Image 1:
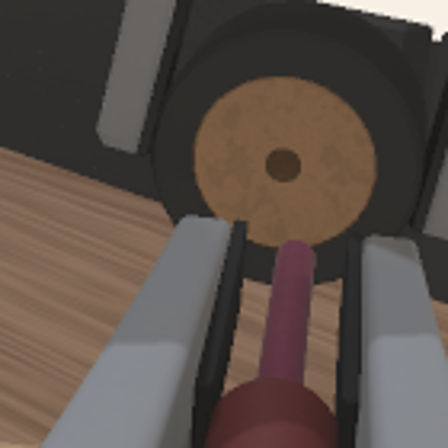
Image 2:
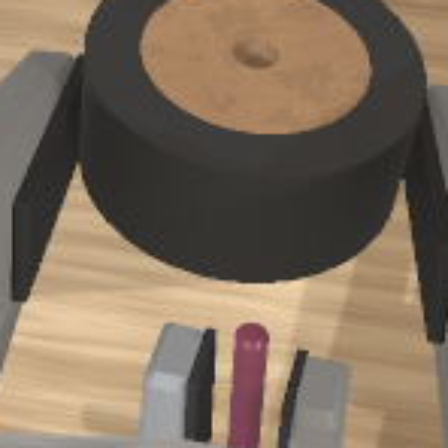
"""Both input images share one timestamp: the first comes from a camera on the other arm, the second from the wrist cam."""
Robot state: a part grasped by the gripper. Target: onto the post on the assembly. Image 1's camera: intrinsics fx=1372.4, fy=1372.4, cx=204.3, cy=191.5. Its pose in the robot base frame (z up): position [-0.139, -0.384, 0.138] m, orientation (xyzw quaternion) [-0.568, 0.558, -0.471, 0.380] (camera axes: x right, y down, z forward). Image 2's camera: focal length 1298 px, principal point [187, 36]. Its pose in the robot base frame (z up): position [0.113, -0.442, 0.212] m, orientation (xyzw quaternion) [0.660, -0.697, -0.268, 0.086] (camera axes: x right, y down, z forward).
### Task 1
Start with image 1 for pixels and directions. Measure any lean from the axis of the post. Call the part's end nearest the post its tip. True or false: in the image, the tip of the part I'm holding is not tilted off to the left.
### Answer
False

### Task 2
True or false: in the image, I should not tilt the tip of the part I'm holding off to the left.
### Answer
True

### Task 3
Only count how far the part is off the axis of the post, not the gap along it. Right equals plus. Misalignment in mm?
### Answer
-3.1 mm

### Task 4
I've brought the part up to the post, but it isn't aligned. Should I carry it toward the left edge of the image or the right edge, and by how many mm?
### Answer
The right edge, 3.1 mm

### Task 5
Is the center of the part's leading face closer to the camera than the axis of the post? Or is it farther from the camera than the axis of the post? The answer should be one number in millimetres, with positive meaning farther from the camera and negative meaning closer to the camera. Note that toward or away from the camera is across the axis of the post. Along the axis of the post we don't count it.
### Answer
-0.2

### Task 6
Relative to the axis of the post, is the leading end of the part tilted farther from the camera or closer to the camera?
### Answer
farther

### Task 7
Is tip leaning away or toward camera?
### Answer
away
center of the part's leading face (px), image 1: [283, 165]
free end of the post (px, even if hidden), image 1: [295, 255]
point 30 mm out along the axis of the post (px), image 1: [307, 164]
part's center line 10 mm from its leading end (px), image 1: [293, 139]
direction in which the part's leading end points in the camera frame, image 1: [-0.19, 0.37, -0.91]
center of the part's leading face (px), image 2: [238, 162]
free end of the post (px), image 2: [252, 332]
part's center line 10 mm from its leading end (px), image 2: [249, 95]
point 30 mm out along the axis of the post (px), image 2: [266, 150]
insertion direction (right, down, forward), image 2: [-0.02, 0.80, 0.60]
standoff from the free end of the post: 27.7 mm
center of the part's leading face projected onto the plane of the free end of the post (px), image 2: [227, 329]
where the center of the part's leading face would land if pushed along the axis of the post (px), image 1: [268, 249]
